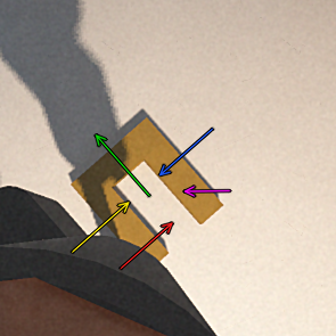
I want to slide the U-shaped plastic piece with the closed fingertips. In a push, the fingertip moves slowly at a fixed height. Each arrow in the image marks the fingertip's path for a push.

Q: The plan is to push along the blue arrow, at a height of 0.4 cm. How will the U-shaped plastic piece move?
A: It slides along with almost no turn.
